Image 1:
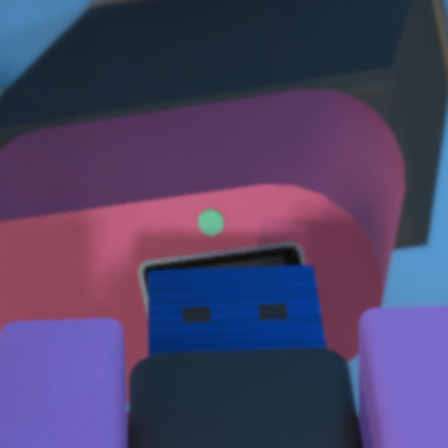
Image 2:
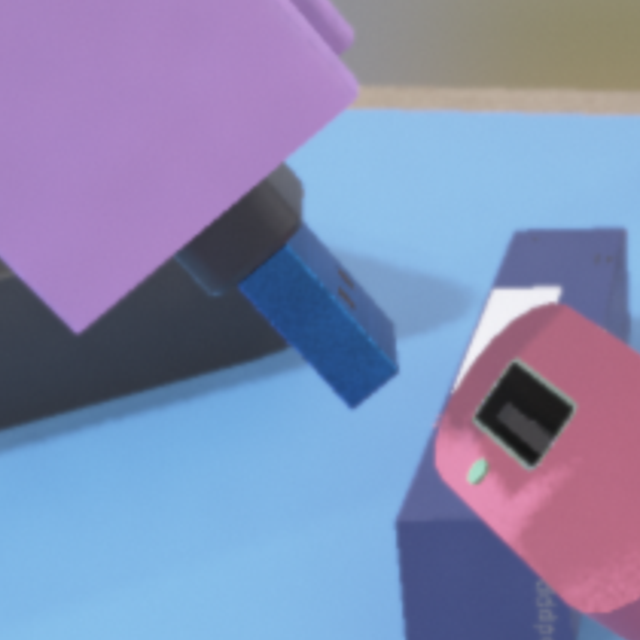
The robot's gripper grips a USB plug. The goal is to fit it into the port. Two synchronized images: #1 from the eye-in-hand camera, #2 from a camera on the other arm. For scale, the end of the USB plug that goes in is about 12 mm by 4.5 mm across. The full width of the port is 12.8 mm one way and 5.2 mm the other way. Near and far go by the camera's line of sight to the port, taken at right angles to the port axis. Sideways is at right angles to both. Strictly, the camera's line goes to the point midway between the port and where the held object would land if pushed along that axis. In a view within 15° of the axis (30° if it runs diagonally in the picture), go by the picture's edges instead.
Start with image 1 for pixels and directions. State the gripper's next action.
Tilt the USB plug's tail end 15° left and 6° to the near side, pivoting on its tip. Turn it 11° counterclockwise, as seen from its tail end. Shift the USB plug 0.6 mm left and 4.5 mm to the far side. Then push it straight in.
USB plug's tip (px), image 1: (231, 292)
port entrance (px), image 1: (225, 287)
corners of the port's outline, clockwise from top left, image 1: (141, 265), (297, 244), (311, 309), (154, 329)
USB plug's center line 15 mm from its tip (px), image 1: (242, 430)
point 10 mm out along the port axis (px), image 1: (202, 341)
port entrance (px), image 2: (523, 413)
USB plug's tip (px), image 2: (374, 367)
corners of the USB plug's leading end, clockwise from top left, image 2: (349, 362), (396, 324), (401, 372), (351, 412)
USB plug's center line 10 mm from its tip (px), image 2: (281, 262)
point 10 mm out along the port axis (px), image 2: (418, 341)
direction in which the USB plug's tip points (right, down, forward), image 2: [0.61, 0.70, 0.38]
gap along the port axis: 10.4 mm
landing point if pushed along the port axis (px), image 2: (482, 439)
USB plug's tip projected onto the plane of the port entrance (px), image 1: (253, 239)
